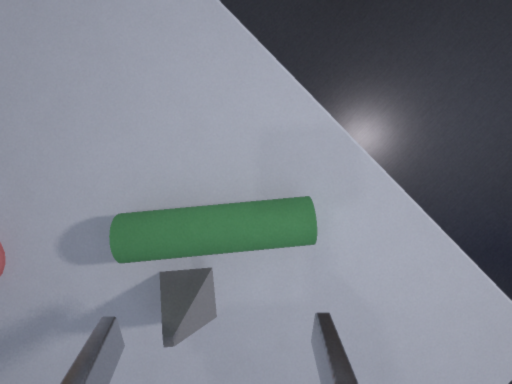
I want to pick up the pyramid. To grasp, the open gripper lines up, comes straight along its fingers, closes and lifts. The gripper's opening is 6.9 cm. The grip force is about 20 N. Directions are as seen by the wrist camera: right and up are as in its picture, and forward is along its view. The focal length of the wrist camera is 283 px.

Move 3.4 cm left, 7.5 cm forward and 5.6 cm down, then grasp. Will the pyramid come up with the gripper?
No

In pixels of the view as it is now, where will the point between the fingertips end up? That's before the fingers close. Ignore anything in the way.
(180, 360)

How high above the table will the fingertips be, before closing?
2.0 cm

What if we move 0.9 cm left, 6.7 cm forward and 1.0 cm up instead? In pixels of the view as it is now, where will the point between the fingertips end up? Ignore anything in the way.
(218, 258)

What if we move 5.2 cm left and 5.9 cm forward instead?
(139, 279)

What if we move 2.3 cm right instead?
(281, 330)

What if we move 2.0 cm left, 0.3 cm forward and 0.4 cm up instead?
(165, 315)
